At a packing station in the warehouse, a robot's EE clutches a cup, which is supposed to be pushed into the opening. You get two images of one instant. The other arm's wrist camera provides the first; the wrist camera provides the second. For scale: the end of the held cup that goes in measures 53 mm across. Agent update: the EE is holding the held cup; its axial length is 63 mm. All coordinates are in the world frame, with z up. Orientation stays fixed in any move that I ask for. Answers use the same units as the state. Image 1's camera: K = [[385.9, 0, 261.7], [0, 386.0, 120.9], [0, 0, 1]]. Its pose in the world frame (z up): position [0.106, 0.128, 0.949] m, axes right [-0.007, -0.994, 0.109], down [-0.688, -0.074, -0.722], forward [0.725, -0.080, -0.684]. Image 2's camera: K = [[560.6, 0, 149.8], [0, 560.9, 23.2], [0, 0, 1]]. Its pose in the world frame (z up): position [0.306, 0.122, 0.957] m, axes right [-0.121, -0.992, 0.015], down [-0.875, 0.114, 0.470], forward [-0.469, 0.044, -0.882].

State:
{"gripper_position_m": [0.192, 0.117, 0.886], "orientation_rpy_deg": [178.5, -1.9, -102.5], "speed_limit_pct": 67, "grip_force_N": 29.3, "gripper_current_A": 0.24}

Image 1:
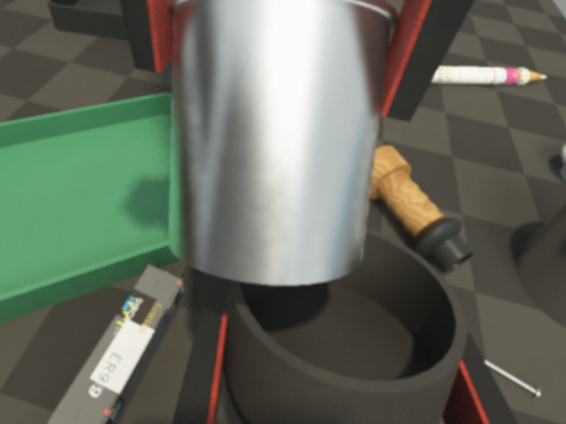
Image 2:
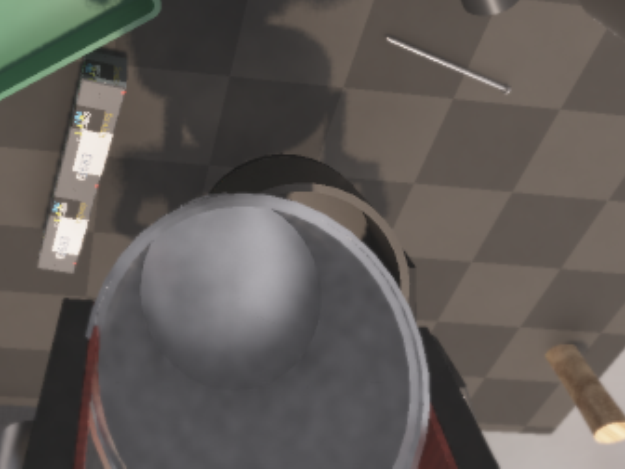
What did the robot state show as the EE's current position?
[0.192, 0.117, 0.886]

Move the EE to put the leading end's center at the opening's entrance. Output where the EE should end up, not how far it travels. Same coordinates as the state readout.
[0.184, 0.095, 0.881]
